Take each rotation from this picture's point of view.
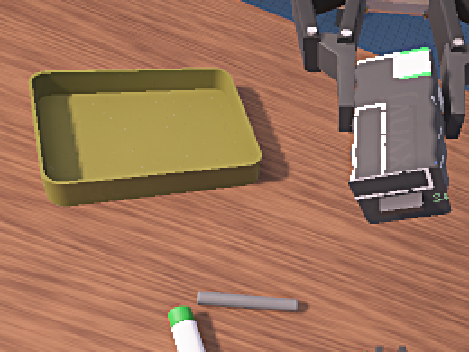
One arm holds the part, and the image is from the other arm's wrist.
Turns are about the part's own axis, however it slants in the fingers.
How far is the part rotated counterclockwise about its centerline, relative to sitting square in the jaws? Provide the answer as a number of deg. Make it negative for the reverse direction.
19
